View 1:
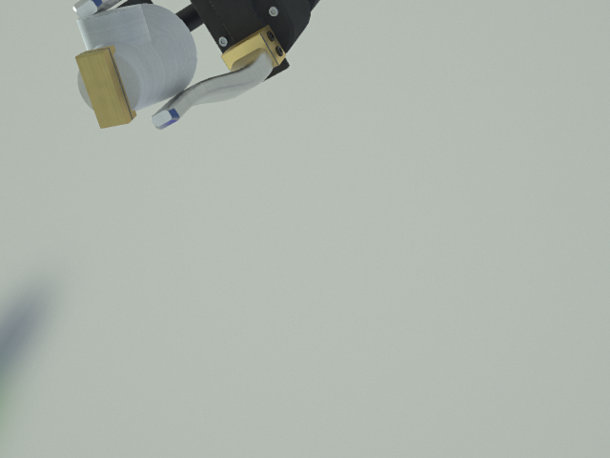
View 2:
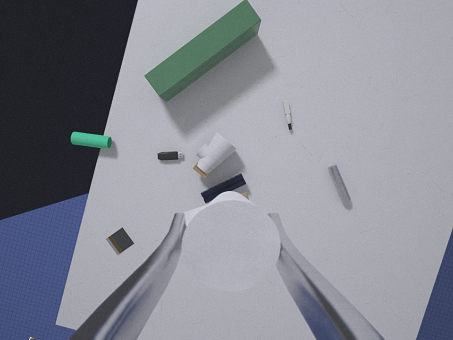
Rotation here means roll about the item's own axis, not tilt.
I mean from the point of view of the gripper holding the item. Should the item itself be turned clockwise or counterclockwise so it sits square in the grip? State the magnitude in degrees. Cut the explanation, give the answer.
Clockwise, 18.8°
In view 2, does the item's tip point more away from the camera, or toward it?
Away
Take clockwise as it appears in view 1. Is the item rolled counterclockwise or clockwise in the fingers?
Clockwise
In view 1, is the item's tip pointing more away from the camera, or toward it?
Toward
